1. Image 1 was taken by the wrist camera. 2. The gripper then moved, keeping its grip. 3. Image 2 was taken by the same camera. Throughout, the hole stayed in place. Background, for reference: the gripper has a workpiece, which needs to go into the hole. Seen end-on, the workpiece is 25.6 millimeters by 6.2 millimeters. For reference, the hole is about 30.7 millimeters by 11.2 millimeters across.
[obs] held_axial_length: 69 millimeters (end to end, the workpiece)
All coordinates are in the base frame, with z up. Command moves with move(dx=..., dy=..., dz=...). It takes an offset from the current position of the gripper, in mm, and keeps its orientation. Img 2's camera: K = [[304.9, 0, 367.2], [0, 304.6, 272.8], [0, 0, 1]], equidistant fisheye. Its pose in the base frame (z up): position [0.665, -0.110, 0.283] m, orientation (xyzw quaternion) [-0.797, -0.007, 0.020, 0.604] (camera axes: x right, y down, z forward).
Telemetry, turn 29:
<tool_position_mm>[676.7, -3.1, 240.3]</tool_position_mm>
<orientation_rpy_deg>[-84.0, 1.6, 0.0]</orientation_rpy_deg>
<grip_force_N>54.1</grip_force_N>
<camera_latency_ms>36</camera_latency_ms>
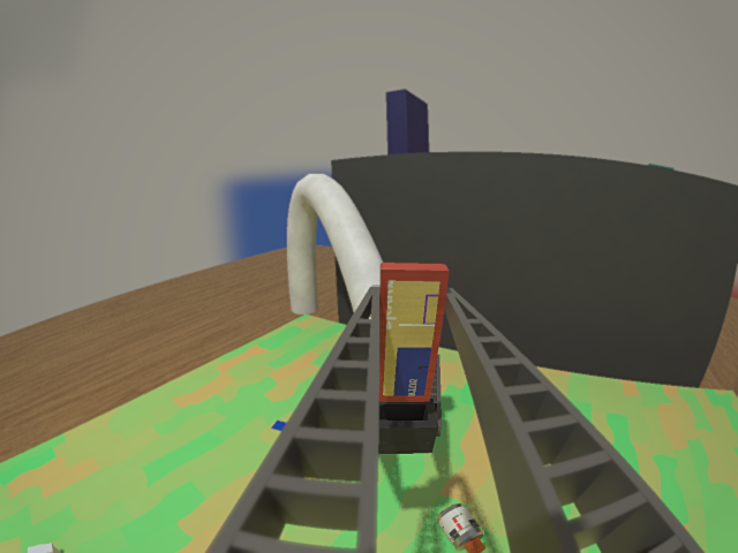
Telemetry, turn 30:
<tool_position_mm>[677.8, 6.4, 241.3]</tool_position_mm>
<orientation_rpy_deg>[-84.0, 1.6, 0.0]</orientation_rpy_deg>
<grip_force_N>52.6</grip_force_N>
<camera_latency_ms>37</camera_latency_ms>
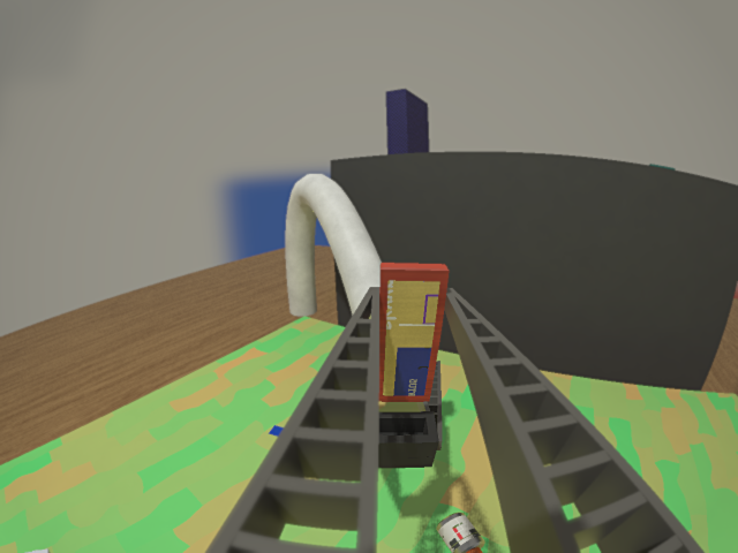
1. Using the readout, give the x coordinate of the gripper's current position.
677.8
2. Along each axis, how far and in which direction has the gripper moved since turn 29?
[1.1, 9.5, 1.0]
